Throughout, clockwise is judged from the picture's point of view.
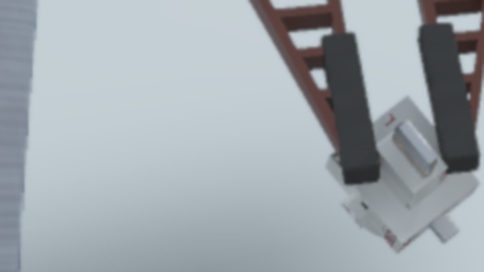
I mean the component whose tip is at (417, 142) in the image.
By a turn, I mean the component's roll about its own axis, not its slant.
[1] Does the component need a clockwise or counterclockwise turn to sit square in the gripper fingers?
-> clockwise

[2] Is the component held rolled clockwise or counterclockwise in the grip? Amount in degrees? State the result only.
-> 32 degrees counterclockwise
